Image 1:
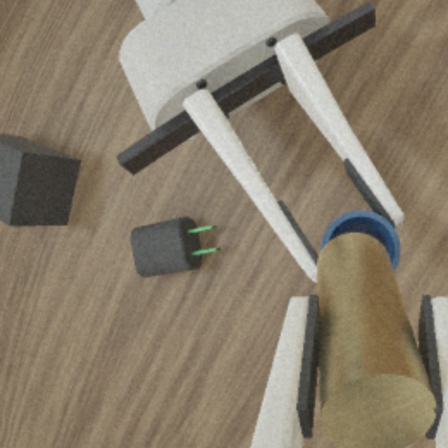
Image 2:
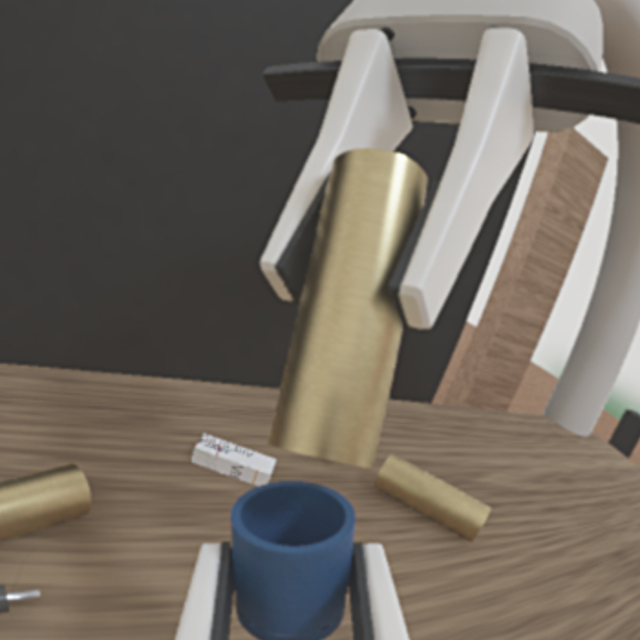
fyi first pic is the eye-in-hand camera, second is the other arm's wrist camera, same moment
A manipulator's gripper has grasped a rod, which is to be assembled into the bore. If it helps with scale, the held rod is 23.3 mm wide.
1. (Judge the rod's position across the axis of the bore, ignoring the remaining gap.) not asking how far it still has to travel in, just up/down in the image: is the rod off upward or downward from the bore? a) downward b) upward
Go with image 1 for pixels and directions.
a
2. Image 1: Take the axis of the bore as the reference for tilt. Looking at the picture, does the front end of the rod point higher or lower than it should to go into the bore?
higher
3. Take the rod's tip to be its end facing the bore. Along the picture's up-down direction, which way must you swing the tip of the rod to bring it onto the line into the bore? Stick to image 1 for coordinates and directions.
Downward
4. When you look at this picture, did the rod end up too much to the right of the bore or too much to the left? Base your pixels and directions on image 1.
left
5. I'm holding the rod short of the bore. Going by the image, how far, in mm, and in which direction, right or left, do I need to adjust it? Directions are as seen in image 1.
2.8 mm, right
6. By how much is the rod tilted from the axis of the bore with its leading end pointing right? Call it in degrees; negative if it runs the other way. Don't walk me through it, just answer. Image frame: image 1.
-3
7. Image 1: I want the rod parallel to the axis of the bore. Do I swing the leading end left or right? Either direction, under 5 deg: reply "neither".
neither
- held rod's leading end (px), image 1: (353, 266)
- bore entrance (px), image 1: (361, 250)
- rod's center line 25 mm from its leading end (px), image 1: (360, 307)
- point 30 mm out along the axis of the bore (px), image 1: (364, 244)
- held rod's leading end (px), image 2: (320, 455)
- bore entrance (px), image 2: (293, 513)
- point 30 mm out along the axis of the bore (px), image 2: (296, 387)
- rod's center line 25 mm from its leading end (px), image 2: (345, 343)
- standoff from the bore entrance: 12.9 mm
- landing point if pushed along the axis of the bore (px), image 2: (317, 505)
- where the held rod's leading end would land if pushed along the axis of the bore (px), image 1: (352, 266)
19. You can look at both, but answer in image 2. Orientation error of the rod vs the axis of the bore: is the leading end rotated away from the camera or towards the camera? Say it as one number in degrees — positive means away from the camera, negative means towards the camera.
-26
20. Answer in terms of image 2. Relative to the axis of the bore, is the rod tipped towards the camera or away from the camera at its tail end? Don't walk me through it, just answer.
away
